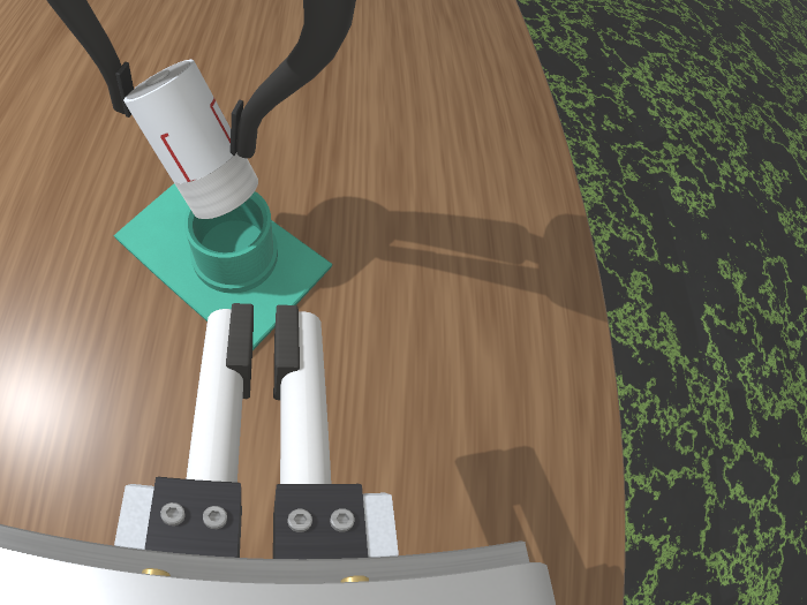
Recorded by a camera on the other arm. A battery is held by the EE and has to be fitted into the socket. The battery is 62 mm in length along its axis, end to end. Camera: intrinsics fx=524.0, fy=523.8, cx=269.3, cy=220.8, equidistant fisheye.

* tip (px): [225, 196]
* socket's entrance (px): [227, 219]
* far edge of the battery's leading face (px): [227, 179]
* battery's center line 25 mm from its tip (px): [199, 150]
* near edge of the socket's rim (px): [233, 249]
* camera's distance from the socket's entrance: 24.7 cm
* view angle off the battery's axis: 65°
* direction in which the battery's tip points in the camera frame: [0.42, 0.76, 0.49]
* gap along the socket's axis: 15.4 mm
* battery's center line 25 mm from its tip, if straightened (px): [218, 160]

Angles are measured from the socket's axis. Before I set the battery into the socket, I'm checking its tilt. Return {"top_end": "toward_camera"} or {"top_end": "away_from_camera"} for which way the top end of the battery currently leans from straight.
{"top_end": "away_from_camera"}

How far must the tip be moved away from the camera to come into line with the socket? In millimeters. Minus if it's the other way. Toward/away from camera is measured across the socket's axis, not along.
-2.2

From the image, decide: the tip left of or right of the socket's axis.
right

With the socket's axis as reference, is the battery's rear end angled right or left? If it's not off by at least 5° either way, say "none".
left

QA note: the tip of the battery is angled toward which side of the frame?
Right
